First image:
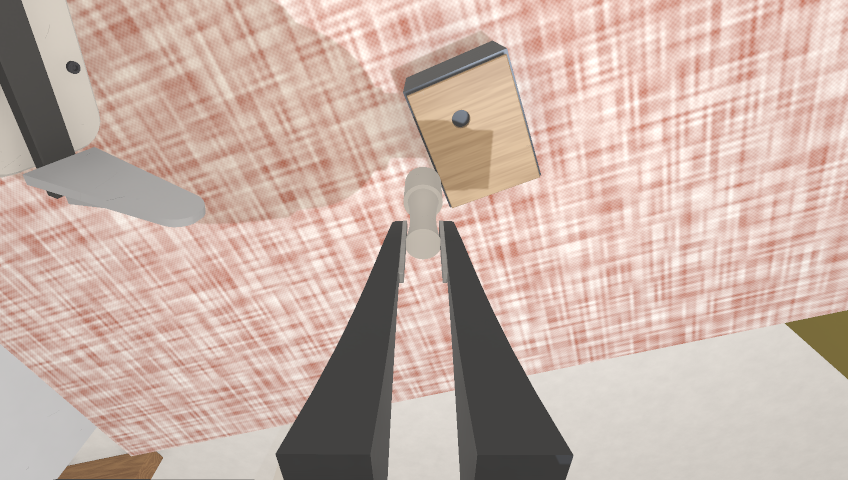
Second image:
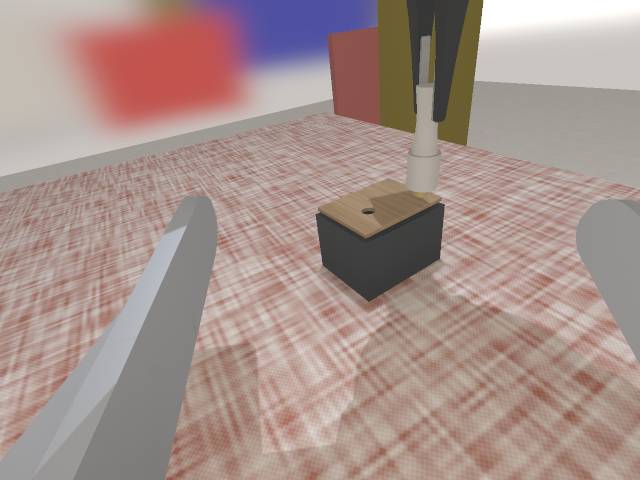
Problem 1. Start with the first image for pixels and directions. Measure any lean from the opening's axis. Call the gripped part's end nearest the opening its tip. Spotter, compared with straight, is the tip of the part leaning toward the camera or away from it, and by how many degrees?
Toward the camera, 2°

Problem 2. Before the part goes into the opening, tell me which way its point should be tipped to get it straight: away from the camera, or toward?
Away

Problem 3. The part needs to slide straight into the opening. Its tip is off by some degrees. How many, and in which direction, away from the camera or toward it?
2 degrees, toward the camera.

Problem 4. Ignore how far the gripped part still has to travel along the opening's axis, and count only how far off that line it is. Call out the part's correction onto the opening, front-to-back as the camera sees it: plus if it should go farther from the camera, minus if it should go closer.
-21.3 mm

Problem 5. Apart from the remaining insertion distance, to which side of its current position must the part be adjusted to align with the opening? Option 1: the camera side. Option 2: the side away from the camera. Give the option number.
1

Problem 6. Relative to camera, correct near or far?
Near

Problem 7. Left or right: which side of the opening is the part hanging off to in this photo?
left

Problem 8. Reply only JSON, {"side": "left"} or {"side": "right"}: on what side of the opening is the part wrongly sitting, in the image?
{"side": "left"}

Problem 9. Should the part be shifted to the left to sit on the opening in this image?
No
